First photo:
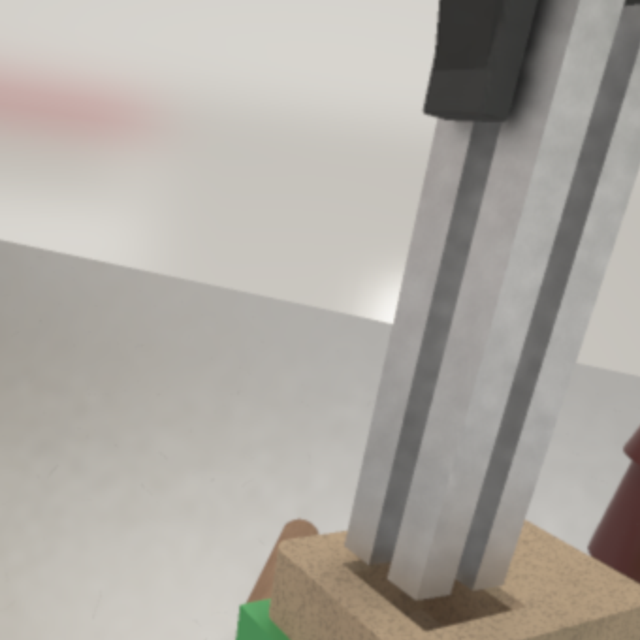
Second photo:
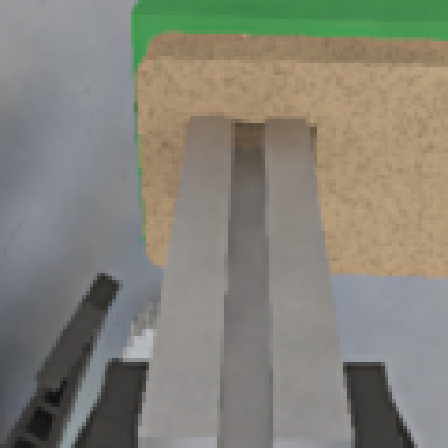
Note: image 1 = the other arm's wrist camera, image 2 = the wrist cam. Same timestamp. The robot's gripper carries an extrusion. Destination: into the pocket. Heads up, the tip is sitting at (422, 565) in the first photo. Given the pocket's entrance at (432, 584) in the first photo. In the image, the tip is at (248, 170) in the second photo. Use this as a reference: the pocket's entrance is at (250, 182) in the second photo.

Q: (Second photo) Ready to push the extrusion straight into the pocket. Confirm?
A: No. Swing the extrusion's back end 3° to the left, pivoting on its tip. Shift the extrusion 0.0007 m to the right and 0.0049 m further from the camera. Then push it straight in.
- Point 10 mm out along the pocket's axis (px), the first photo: (441, 550)
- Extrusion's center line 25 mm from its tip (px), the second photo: (248, 213)
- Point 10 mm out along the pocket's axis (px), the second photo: (248, 199)
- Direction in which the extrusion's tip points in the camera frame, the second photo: [-0.01, -0.50, 0.87]
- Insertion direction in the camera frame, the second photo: [0.04, -0.52, 0.86]
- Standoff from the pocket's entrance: 0.0031 m
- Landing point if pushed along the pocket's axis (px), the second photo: (249, 165)
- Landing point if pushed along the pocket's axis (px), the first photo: (419, 575)
